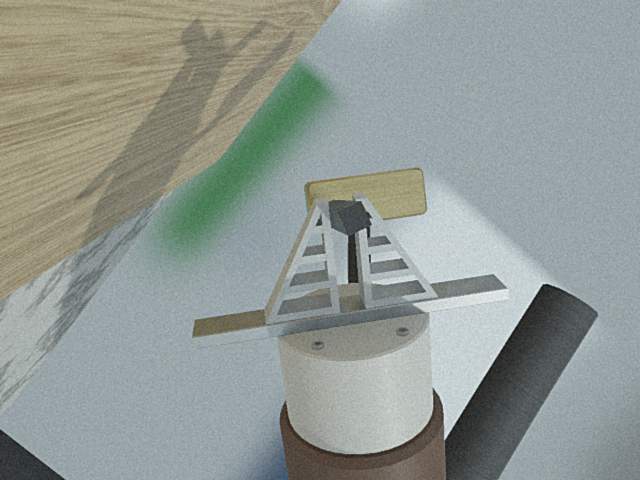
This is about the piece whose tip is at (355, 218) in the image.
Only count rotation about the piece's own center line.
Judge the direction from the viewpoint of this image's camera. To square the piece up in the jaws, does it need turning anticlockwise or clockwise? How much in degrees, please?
Clockwise, 17°

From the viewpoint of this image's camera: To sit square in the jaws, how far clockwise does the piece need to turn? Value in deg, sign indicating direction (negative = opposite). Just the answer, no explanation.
17

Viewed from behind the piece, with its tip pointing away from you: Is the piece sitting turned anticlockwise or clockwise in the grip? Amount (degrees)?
Clockwise, 17°

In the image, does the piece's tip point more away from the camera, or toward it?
Toward
